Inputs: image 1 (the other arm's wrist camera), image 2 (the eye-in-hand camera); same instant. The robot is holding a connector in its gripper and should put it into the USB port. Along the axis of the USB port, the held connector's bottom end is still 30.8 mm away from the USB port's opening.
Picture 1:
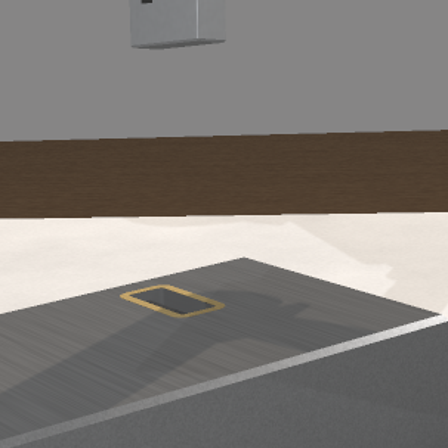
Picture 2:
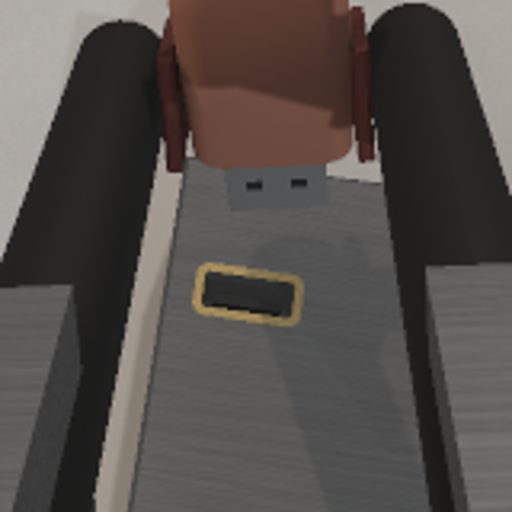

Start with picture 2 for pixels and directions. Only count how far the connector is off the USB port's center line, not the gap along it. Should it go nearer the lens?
Yes

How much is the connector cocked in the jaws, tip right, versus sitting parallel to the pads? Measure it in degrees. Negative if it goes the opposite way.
0

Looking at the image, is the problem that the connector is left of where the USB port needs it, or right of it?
It's right of it.

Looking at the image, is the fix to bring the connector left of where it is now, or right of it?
The fix is to bring it left.

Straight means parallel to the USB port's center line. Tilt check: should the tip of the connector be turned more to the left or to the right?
left

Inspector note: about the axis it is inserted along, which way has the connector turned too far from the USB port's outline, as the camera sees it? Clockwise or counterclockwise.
counterclockwise

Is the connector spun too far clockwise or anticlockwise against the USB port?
anticlockwise

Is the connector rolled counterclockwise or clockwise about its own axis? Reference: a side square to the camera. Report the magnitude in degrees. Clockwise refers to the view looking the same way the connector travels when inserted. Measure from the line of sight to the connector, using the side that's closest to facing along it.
clockwise, 3°

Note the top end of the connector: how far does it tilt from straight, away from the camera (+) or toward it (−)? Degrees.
8°
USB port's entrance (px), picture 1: (171, 300)
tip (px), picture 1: (177, 45)
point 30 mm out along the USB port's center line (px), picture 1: (151, 53)
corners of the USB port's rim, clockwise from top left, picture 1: (127, 295), (161, 287), (217, 306), (182, 315)
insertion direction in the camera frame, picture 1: [0.06, 0.93, 0.36]
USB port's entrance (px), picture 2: (248, 294)
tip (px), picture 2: (278, 194)
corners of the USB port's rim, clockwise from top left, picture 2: (205, 270), (295, 283), (291, 319), (200, 305)
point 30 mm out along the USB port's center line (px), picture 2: (258, 211)
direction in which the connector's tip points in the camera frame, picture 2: [0.09, 0.65, 0.75]
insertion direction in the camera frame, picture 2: [-0.02, 0.53, 0.85]
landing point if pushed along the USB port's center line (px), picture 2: (266, 281)
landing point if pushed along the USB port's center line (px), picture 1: (196, 300)
